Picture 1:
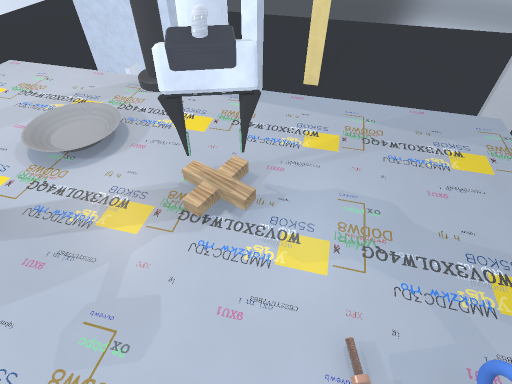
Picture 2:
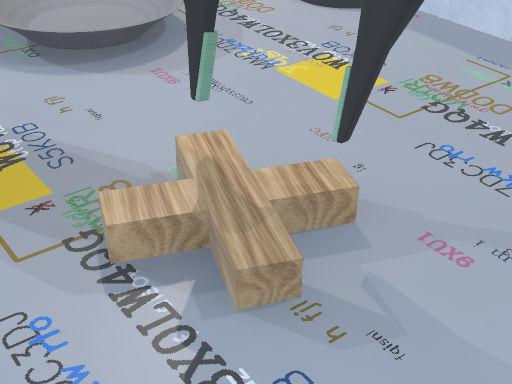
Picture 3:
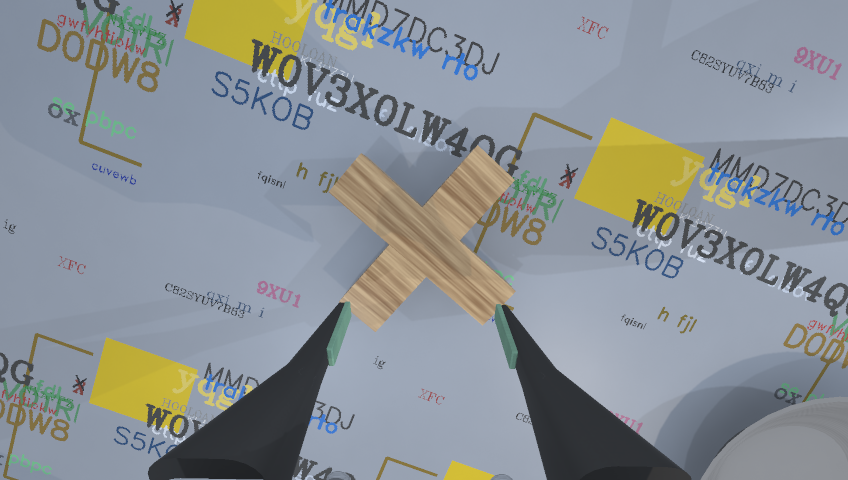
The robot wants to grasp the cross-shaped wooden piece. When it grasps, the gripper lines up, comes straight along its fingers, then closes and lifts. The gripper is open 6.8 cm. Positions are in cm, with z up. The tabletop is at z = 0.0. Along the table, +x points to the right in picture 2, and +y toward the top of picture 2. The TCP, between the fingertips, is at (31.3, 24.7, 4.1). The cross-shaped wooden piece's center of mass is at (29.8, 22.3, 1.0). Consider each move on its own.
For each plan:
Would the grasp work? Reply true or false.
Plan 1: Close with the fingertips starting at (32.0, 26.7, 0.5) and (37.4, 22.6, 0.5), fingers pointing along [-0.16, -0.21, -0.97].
false
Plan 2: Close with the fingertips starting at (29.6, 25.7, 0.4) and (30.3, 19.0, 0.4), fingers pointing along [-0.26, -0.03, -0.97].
false
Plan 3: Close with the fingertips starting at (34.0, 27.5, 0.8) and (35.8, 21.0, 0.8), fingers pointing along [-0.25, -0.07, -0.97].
true
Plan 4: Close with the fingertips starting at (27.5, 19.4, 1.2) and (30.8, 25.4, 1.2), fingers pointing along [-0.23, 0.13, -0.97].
true
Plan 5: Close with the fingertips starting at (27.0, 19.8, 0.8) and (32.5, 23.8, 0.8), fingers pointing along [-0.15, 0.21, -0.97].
false
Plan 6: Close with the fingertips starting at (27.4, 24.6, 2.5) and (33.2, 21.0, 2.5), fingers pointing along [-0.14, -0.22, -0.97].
false
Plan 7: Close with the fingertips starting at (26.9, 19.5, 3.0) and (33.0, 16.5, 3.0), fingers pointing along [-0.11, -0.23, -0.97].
false
